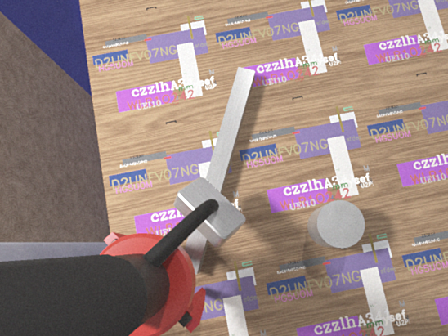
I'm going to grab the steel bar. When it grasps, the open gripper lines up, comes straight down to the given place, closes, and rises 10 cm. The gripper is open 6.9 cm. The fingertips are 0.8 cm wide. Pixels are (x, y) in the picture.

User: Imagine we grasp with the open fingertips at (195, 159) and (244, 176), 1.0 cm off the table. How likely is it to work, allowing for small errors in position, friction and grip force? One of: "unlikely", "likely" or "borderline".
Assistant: likely
